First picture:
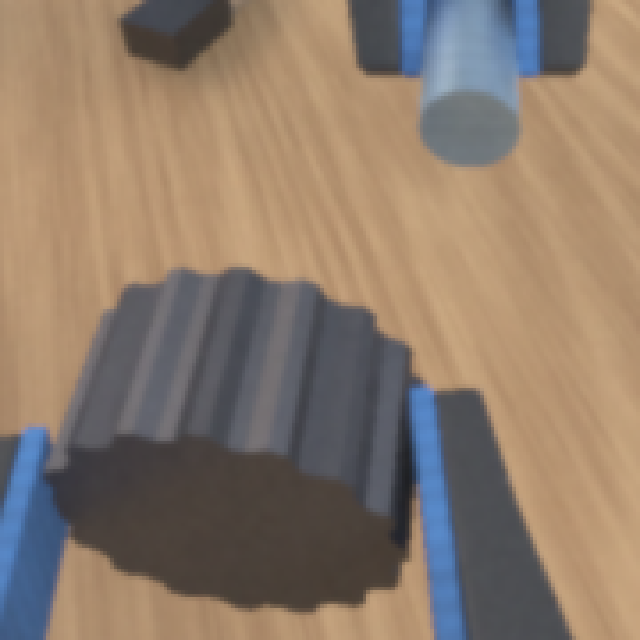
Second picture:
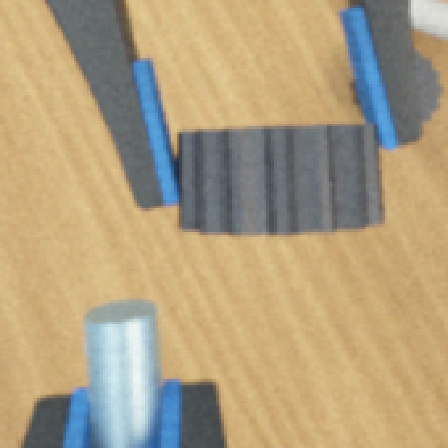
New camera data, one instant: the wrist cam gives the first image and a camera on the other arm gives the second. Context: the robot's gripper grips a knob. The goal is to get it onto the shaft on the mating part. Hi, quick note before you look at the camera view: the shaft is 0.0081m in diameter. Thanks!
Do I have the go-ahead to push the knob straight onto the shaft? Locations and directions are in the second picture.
No. Swing the knob's back end 3 degrees to the left and 7 degrees toward the viewer, pivoting on its leading end. Move the knob 21.2 mm to the left and 26.1 mm toward the viewer. Then push it straight on.
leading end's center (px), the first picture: (259,366)
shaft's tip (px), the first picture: (469,129)
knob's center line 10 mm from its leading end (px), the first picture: (233,480)
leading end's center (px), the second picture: (281,223)
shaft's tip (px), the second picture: (121,311)
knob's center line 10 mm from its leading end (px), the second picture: (277,154)
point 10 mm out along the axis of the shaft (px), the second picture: (115,220)
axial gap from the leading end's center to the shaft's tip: 2.1 mm
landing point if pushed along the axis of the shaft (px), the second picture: (282,238)
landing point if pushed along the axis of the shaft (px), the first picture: (263,346)
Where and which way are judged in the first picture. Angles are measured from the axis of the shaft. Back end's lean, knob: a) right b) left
b
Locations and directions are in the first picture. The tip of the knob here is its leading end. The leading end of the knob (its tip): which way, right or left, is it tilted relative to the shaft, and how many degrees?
Right, 2°
